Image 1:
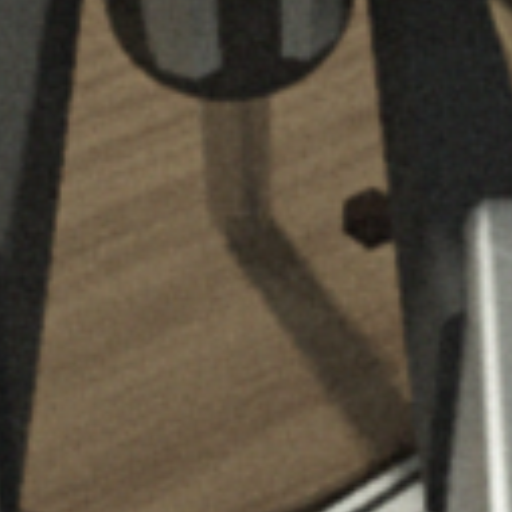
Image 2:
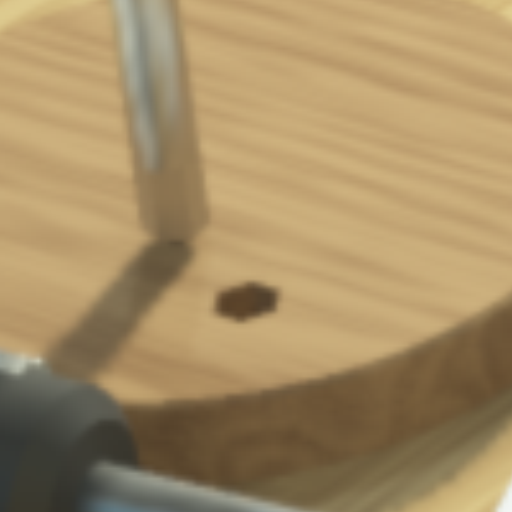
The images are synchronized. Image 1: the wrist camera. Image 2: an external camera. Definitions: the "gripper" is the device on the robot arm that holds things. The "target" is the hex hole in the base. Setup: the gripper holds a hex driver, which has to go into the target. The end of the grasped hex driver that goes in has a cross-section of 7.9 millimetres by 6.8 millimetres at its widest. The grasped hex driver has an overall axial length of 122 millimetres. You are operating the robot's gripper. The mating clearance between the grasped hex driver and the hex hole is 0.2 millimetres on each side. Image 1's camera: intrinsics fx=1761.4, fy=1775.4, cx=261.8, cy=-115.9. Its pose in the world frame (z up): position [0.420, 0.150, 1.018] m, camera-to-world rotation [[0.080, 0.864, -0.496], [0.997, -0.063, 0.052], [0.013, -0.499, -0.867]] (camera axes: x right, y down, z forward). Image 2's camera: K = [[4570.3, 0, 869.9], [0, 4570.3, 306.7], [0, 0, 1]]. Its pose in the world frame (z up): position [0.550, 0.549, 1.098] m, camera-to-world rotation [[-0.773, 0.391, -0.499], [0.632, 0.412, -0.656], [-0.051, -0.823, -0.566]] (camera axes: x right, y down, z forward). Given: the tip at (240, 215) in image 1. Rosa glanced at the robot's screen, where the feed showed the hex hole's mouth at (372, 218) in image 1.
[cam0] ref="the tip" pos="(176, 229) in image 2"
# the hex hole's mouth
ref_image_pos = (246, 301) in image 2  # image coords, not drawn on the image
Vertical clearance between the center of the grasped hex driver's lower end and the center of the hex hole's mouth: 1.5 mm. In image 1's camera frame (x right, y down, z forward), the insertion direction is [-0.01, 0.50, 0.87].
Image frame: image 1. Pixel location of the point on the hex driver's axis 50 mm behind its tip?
(231, 22)
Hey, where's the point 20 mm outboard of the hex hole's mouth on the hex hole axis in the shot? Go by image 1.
(384, 157)
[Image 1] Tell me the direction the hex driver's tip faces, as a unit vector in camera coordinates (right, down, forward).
[0.01, 0.52, 0.85]
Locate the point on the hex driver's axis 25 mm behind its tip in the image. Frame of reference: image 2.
(149, 36)
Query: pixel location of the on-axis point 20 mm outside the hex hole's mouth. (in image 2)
(222, 150)
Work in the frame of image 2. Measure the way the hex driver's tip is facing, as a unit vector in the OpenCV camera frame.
[0.04, 0.84, 0.54]
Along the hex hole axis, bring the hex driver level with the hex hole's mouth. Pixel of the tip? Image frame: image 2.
(178, 240)
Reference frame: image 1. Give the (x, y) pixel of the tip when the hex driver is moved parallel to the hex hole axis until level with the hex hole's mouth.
(240, 219)
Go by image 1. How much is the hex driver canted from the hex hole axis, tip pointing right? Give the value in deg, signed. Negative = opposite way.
1.3
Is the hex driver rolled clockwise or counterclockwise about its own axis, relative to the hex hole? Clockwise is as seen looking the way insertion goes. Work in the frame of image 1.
clockwise
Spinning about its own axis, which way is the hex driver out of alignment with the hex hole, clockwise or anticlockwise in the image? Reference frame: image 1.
It's out clockwise.
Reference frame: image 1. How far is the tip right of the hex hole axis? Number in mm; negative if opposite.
-15.8
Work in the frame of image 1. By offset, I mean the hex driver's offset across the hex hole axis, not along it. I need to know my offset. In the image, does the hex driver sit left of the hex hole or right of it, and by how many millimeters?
Left of it, 15.8 mm
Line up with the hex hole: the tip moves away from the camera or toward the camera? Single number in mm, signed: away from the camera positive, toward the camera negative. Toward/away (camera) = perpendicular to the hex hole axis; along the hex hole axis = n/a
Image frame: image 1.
2.0
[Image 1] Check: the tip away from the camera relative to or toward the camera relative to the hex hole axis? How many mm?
toward, 2.0 mm
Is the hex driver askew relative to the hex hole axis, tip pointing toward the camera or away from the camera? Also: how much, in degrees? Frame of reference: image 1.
toward, 1.5°
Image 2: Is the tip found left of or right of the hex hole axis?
left
